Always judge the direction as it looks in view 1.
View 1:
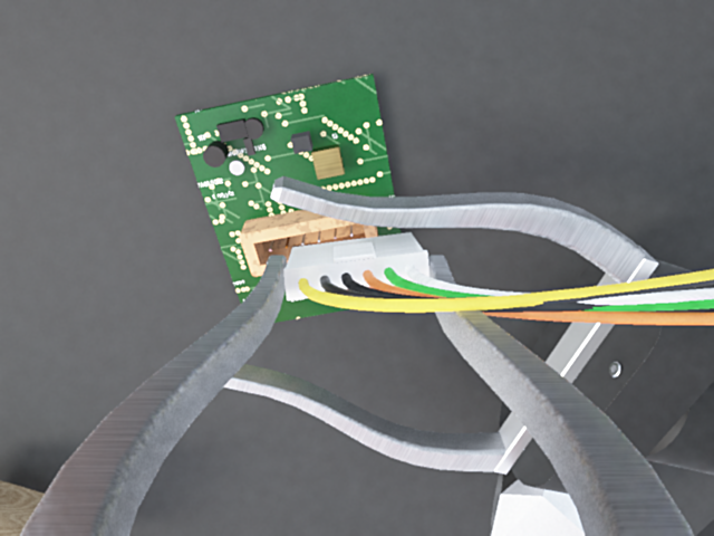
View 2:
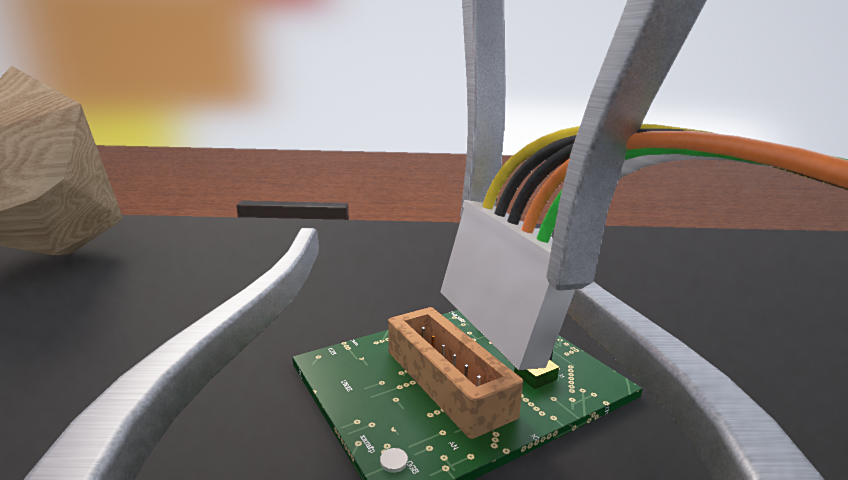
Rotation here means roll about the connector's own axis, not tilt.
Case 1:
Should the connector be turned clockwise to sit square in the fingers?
yes
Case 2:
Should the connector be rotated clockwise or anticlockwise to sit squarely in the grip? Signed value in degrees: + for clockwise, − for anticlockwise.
7
